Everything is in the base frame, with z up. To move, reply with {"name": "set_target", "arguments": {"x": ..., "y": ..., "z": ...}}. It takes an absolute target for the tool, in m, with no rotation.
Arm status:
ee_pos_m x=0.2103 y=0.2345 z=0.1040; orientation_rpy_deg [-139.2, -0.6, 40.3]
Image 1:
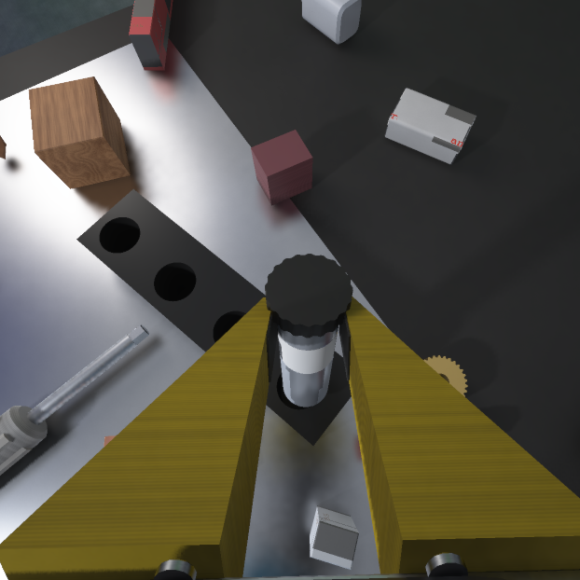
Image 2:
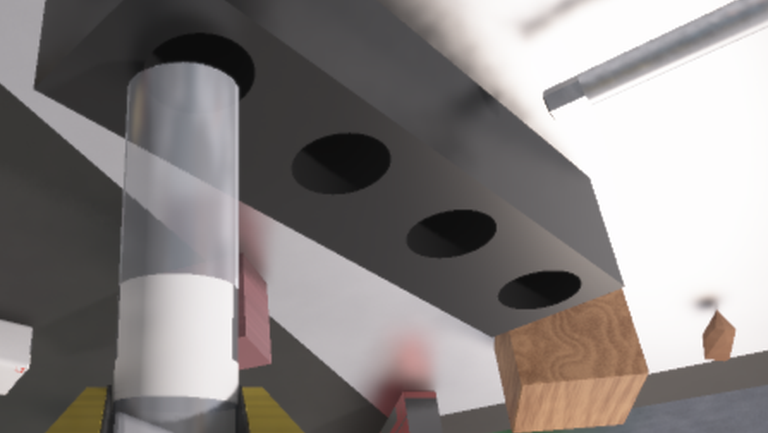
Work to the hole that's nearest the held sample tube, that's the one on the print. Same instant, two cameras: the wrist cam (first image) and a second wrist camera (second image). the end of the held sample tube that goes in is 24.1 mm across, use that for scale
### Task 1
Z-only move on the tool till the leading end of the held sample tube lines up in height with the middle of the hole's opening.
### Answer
{"name": "set_target", "arguments": {"x": 0.2103, "y": 0.2345, "z": 0.1002}}

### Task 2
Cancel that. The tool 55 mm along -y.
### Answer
{"name": "set_target", "arguments": {"x": 0.2103, "y": 0.1795, "z": 0.1040}}
